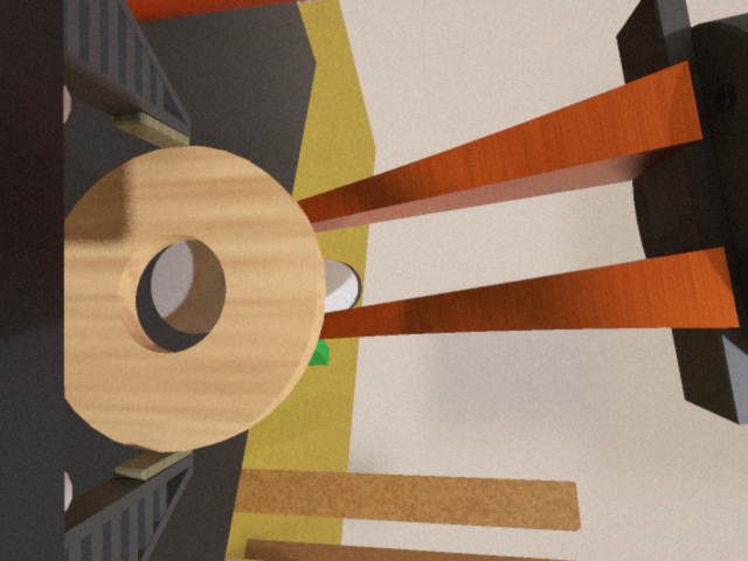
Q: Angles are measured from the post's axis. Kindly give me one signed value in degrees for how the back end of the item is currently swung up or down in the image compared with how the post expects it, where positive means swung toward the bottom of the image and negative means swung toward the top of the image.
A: -7°
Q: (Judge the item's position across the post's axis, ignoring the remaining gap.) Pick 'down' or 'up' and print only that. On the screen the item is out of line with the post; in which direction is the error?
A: down
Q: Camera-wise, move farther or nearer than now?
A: Farther
